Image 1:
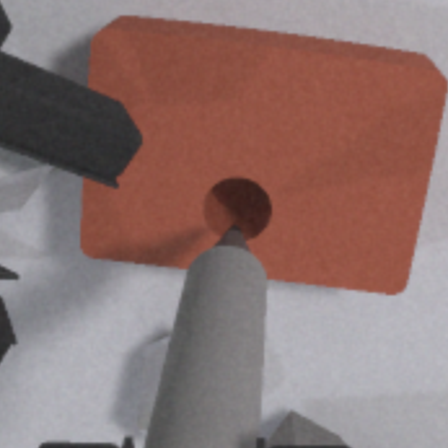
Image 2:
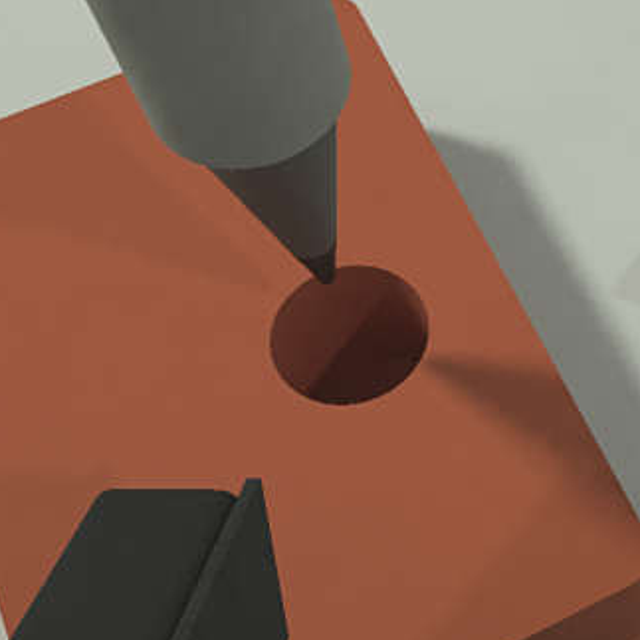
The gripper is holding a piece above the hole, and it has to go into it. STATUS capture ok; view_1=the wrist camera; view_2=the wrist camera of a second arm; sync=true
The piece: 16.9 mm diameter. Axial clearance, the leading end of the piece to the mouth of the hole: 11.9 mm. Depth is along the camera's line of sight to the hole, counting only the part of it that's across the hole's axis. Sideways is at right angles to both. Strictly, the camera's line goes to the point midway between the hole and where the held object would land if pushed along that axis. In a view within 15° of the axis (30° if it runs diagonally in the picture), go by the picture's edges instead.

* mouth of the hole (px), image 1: (237, 209)
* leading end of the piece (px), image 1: (235, 227)
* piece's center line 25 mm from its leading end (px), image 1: (228, 270)
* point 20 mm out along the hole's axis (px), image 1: (232, 240)
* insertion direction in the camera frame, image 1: [0.01, -0.49, 0.87]
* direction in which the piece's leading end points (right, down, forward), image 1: [0.02, -0.48, 0.88]
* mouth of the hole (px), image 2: (349, 333)
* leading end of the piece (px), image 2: (327, 277)
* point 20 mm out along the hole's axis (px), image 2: (310, 235)
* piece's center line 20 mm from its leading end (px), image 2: (281, 164)
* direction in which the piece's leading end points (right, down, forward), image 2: [-0.01, 0.48, 0.88]
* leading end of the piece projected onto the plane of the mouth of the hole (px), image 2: (349, 333)
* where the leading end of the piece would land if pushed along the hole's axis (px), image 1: (237, 209)
